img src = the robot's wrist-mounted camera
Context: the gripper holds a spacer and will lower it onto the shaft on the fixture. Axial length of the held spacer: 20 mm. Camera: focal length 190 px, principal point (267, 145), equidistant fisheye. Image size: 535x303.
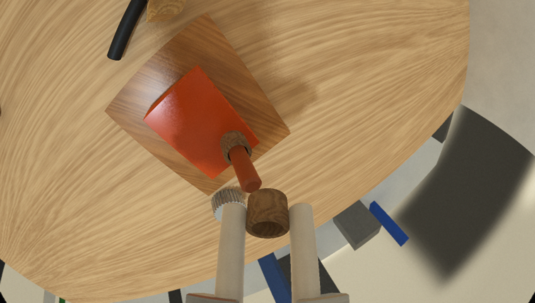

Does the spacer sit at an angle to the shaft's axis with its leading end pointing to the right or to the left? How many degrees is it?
21.0° right
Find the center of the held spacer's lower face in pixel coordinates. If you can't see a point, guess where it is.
(267, 200)
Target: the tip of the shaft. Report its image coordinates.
(252, 187)
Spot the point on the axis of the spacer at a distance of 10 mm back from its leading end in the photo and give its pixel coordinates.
(267, 214)
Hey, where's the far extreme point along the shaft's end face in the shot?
(254, 192)
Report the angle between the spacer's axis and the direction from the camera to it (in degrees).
52.9
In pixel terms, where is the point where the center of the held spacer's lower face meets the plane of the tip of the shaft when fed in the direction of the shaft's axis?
(259, 184)
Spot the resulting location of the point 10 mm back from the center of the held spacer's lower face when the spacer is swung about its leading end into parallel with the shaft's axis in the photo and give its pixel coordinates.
(273, 212)
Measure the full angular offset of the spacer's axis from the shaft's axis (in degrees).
21.1
